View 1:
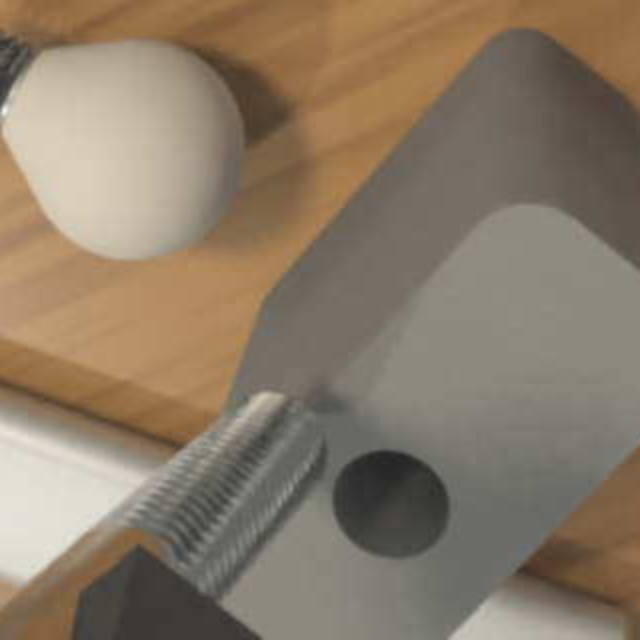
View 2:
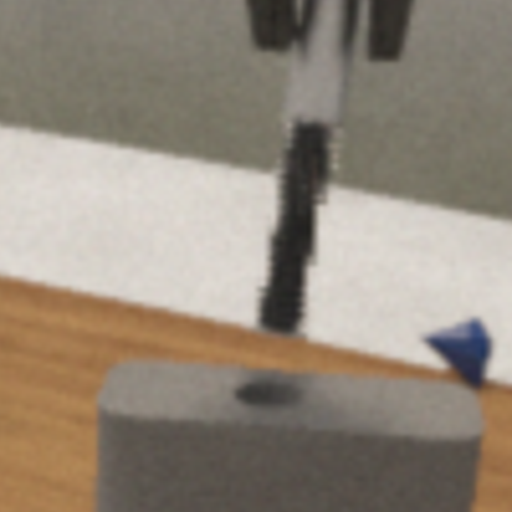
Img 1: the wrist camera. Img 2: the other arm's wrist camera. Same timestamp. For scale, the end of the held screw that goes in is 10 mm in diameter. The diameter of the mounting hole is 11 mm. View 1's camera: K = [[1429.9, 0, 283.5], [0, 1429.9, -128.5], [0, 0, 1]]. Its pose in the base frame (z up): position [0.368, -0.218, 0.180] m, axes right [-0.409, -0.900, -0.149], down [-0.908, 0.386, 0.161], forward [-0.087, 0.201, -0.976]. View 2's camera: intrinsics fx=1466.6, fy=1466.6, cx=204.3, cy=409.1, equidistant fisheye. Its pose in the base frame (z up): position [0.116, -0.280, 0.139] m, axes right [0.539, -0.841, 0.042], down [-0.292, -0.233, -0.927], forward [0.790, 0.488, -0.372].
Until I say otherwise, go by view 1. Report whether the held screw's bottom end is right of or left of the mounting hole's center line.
left

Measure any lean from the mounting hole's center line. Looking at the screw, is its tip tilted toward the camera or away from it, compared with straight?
away

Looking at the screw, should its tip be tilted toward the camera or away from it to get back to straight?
toward

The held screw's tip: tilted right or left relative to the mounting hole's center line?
right

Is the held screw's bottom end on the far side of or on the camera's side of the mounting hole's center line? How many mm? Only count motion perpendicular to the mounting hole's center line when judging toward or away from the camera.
6.4 mm to the camera's side
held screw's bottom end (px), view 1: [276, 446]
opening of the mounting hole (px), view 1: [390, 504]
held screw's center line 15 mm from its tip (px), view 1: [220, 502]
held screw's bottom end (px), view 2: [277, 334]
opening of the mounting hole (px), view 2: [269, 394]
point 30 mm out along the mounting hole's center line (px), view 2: [281, 204]
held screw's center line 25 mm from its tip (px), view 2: [303, 180]
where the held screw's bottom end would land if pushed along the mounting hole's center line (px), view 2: [275, 366]
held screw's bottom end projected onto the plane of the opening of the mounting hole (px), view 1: [285, 414]

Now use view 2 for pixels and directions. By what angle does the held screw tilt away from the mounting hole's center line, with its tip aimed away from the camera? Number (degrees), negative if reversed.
-15

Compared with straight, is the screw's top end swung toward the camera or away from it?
The top end is swung away from the camera.
